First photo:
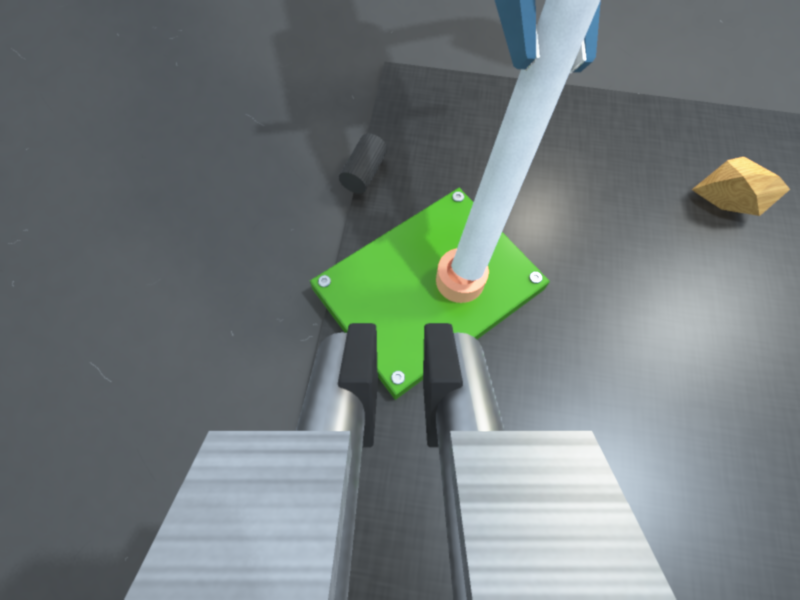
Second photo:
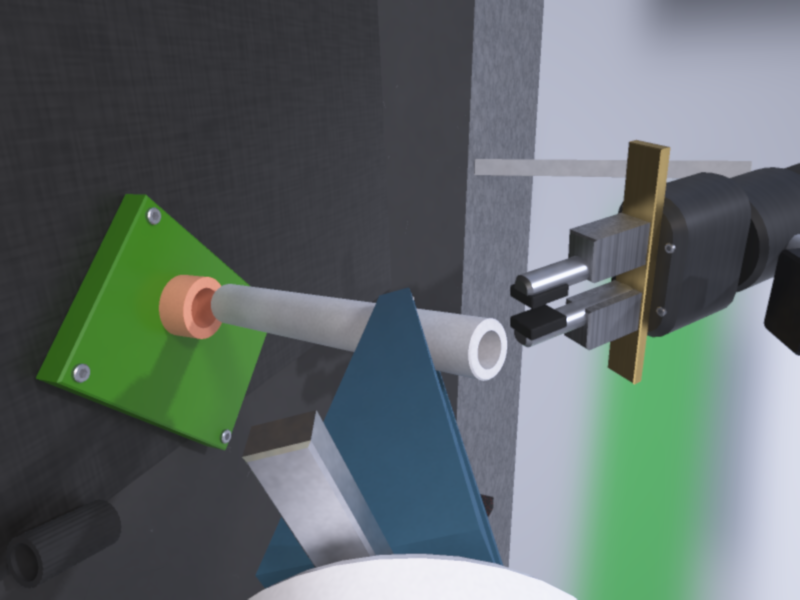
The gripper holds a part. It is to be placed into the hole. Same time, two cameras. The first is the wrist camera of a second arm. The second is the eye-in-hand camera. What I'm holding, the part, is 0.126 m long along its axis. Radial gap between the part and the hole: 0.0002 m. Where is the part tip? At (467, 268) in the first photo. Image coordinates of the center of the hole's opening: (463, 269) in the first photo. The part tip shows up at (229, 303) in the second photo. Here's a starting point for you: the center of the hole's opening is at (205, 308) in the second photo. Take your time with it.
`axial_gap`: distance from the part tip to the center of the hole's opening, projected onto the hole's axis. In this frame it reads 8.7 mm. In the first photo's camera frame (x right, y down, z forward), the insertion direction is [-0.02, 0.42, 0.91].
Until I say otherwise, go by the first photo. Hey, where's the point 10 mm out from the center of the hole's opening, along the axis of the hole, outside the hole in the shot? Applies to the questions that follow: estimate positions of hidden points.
(466, 259)

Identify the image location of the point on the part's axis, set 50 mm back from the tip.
(504, 175)

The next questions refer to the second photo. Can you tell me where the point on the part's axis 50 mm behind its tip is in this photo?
(305, 317)

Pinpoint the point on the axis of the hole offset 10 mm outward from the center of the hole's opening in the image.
(226, 310)

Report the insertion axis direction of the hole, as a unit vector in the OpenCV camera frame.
[-0.92, -0.09, 0.37]

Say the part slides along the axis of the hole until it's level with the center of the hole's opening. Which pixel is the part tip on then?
(211, 301)

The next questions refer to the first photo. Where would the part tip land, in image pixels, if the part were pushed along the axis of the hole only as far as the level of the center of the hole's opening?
(465, 277)

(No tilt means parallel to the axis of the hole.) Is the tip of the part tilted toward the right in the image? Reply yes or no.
no

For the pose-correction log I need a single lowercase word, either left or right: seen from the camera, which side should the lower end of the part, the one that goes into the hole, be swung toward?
right

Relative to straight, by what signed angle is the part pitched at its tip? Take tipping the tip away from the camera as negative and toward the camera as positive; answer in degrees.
+22°

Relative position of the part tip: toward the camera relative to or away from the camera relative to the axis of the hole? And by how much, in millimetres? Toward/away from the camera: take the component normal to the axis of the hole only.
toward, 3.6 mm

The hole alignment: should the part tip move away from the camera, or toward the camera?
away

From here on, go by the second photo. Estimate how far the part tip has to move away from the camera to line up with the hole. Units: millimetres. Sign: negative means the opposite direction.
-3.0
